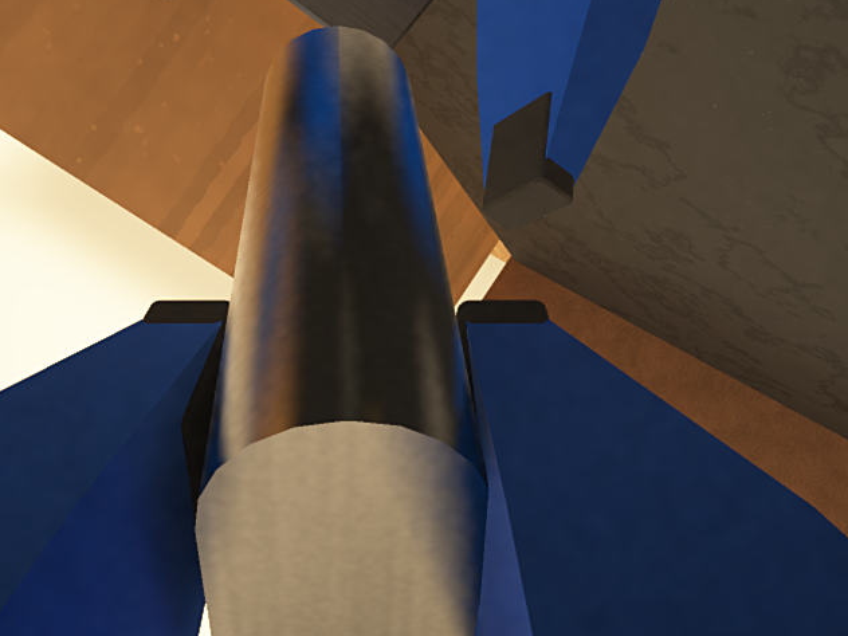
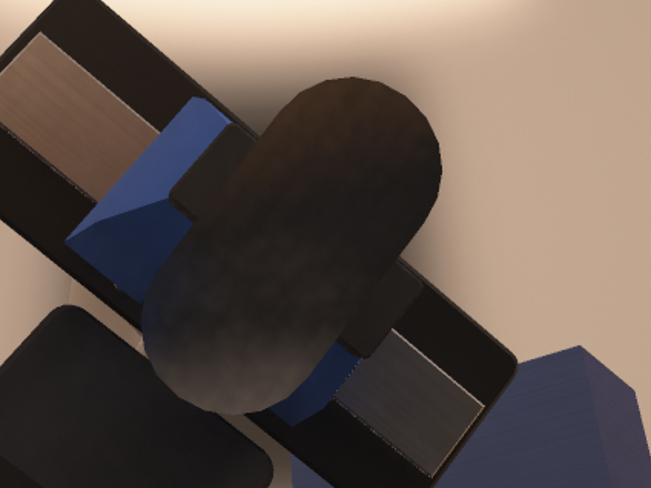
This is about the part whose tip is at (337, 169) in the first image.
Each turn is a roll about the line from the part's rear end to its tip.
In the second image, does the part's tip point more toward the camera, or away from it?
toward
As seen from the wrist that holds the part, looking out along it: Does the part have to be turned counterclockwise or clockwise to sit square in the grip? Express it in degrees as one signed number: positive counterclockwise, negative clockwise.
+3.1
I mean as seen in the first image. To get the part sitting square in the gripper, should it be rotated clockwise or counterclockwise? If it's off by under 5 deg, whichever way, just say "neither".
neither
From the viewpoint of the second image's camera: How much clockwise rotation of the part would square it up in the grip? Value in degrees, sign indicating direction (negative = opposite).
+3.1
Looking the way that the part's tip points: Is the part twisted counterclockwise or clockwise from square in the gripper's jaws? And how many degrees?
clockwise, 3.1 deg
